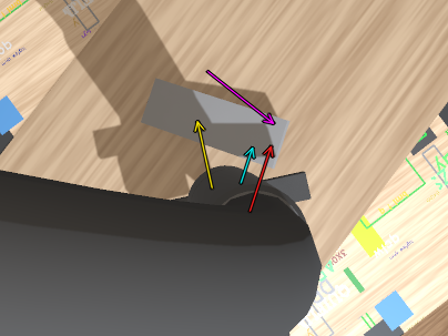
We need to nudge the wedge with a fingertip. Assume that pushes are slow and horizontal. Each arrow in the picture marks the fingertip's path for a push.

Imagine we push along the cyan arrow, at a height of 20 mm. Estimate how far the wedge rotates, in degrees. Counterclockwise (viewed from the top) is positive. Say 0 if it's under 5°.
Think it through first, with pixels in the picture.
The push goes from [240, 183] to [252, 147].
In the picture, it goes mostly up.
The center of mass is at [229, 127].
The push's line passes right of the center of mass.
Pushing up, right of the center of mass, turns it counterclockwise.
Answer: 14
